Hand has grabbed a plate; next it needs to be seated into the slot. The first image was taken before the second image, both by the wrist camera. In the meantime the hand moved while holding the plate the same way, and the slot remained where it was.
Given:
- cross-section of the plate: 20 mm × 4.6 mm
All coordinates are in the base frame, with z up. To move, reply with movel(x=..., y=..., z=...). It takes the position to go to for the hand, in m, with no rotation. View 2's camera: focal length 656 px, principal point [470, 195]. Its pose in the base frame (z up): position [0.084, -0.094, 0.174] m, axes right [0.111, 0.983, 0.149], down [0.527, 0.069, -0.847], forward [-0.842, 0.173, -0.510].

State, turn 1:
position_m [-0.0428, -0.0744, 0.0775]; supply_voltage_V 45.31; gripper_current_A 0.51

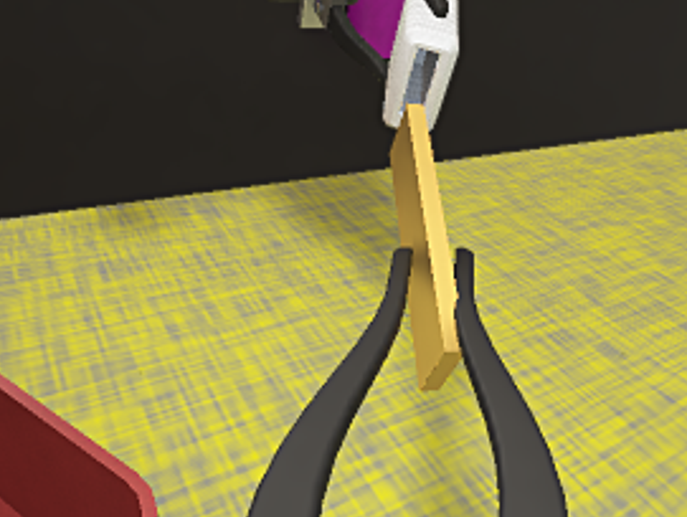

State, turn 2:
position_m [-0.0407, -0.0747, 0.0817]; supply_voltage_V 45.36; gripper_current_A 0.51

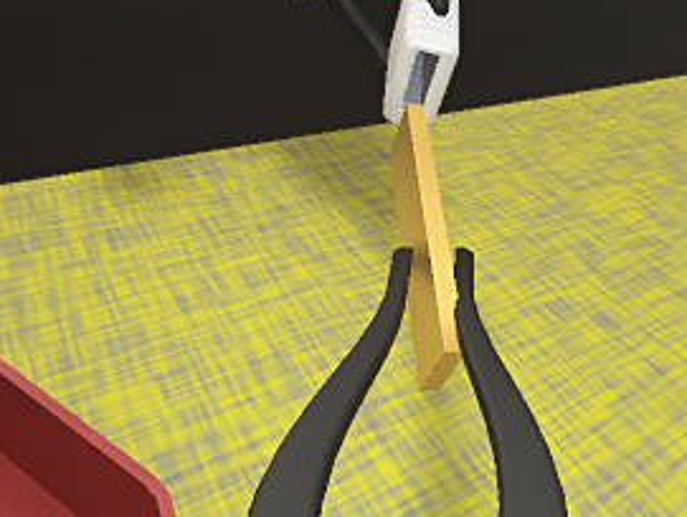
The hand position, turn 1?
[-0.0428, -0.0744, 0.0775]
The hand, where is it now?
[-0.0407, -0.0747, 0.0817]
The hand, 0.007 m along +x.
movel(x=-0.0337, y=-0.0747, z=0.0817)
